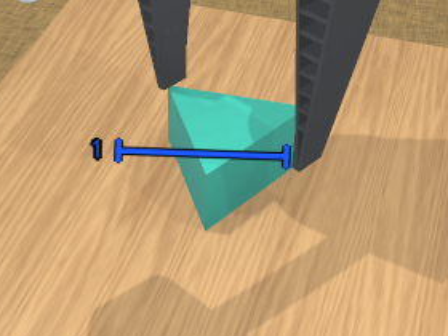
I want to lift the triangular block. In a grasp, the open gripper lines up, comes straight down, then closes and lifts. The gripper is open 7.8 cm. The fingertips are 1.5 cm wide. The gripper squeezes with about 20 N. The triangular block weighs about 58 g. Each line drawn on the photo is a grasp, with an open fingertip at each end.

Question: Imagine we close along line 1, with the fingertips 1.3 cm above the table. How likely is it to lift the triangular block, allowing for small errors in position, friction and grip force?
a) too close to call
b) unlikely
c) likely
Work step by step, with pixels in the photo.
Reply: Open fingertips: (118, 150) and (286, 156)
Way in: a finger hits the triangular block at (291, 117).
Answer: b
